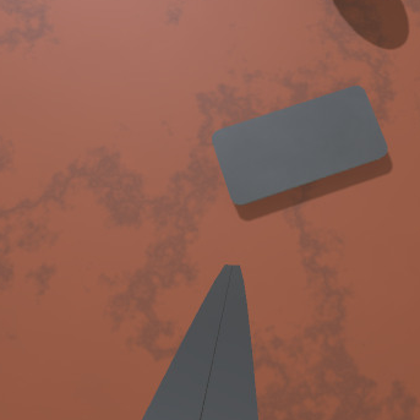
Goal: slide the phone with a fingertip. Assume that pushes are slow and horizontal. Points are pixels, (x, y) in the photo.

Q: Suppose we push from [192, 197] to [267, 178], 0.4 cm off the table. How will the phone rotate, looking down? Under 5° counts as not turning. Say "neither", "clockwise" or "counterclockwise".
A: counterclockwise
